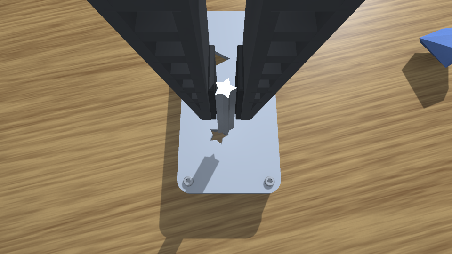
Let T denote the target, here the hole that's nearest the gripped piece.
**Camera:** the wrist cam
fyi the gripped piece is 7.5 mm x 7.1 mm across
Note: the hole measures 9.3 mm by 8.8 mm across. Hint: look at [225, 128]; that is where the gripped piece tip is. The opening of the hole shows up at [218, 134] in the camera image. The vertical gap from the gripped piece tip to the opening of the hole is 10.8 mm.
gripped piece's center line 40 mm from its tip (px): [224, 88]
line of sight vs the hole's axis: 18°
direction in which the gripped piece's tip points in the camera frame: [0.00, 0.33, 0.94]
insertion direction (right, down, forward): [0.00, 0.33, 0.94]
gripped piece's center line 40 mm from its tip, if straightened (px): [224, 88]
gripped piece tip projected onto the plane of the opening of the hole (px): [225, 135]
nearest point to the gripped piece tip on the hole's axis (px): [217, 127]

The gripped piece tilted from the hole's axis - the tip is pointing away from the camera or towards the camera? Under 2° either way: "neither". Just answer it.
neither

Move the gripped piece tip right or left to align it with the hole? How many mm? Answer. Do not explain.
left, 3.5 mm

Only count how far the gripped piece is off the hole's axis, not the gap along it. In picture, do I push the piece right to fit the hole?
No

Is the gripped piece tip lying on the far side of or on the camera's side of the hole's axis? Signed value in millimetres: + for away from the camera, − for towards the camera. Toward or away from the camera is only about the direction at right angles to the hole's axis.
-0.3
